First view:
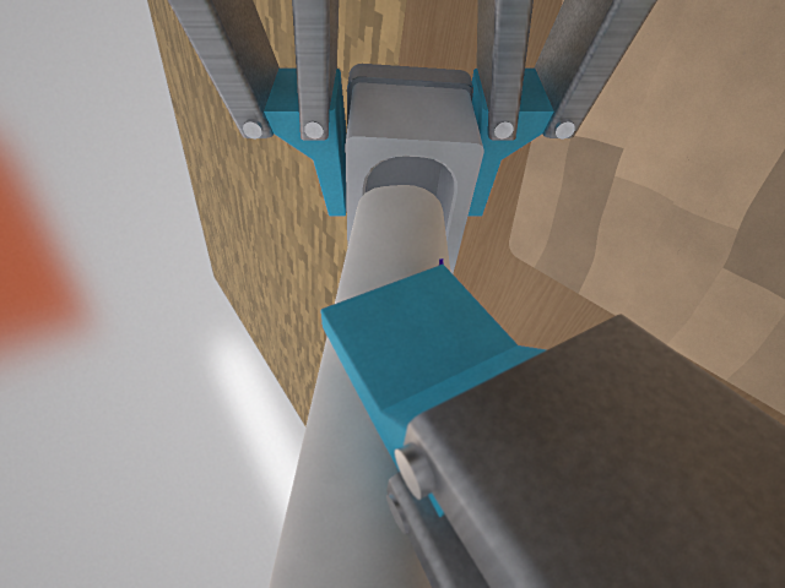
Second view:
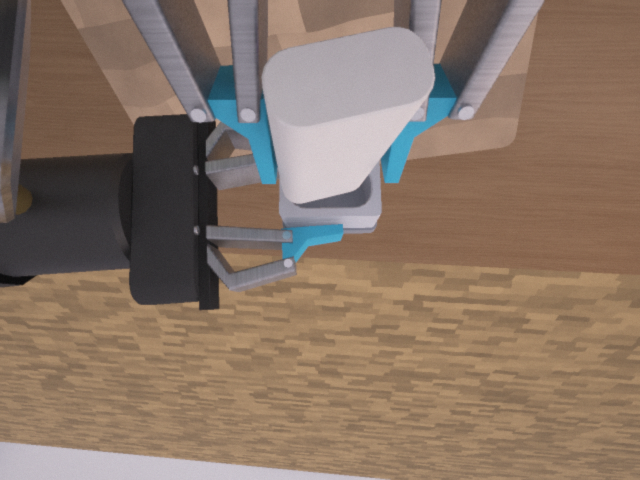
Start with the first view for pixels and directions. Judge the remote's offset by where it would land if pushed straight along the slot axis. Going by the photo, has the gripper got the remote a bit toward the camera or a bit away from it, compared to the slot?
A bit toward the camera, 4.0 mm.
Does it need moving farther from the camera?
Yes.
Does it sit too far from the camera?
No.
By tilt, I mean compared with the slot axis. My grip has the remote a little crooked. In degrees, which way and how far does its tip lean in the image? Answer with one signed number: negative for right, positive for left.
-7°
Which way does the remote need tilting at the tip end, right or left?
Left
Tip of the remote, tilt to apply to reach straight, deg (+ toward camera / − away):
-4°
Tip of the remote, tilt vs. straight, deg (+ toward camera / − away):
4°
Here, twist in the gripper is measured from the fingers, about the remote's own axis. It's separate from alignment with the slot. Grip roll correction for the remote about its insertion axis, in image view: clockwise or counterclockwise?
clockwise
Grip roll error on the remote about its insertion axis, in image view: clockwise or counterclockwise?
counterclockwise
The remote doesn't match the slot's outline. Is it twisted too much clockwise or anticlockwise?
anticlockwise
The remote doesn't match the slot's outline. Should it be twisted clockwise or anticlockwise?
clockwise
